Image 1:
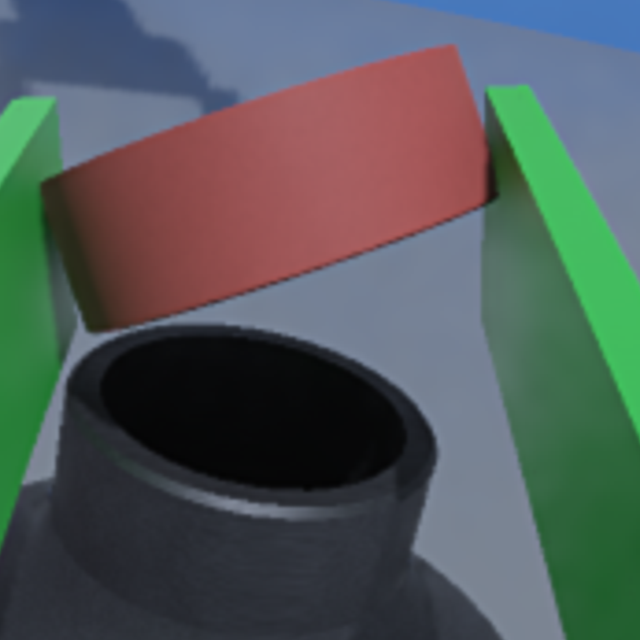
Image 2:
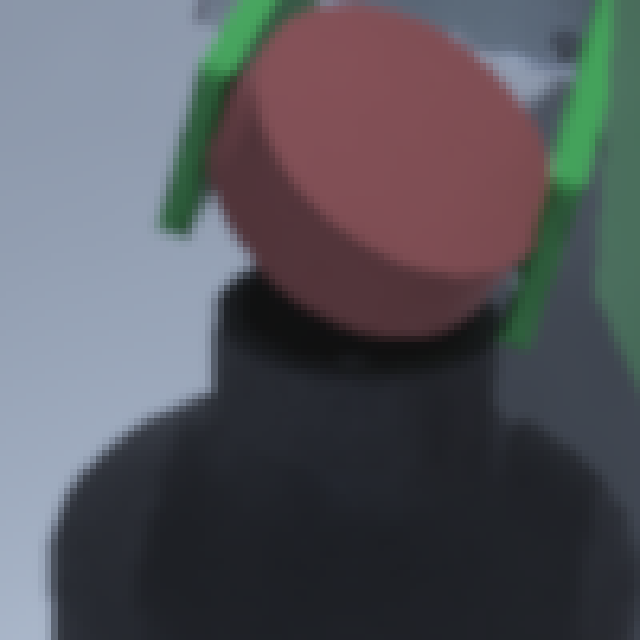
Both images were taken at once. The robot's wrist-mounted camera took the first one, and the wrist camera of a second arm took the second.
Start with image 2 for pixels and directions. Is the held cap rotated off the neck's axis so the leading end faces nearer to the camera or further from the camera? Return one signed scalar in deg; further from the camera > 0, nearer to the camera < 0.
+24
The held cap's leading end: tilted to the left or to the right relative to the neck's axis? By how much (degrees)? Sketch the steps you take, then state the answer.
Leading end at (354, 201)
10 mm back along its center line: (393, 152)
If it were straight, that would be at (357, 124)
The difference has a component of 37.8 px to the right
At about 8.63 px/mm, that's 37.8 / 8.63 = 4.4 mm
Its upper end leans asin(4.4 / 10) = 26° that way, so its leading end points to the left
Final answer: 26° left
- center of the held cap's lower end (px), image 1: (295, 261)
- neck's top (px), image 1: (254, 405)
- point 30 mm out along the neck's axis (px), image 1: (320, 92)
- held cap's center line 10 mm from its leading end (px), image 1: (258, 153)
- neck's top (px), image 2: (357, 307)
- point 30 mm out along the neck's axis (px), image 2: (367, 79)
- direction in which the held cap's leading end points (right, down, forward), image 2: [-0.41, 0.55, 0.73]
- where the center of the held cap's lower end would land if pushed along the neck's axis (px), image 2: (349, 308)
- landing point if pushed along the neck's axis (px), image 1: (264, 404)
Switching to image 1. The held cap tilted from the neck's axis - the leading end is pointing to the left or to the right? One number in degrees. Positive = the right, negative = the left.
+31
